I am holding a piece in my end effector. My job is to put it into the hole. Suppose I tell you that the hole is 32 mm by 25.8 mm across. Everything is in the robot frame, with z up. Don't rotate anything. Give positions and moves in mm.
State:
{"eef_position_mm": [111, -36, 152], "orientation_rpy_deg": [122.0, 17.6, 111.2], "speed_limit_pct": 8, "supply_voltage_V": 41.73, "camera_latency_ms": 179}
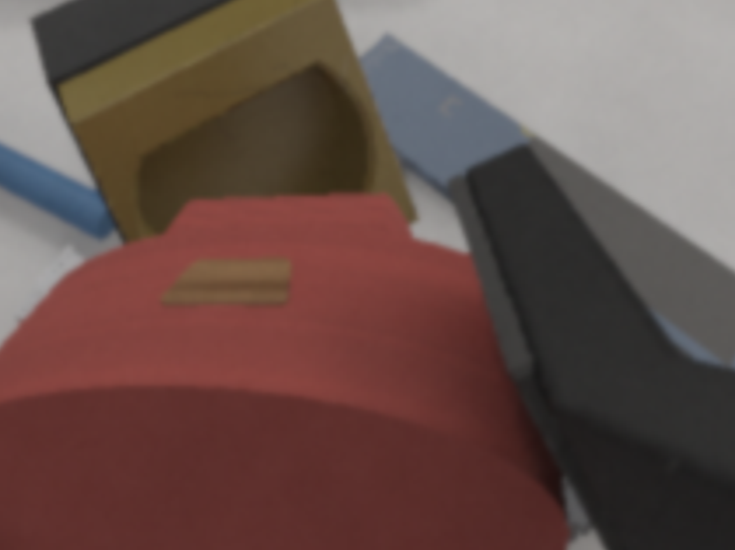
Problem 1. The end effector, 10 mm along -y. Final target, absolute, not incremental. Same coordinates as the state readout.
[111, -46, 152]
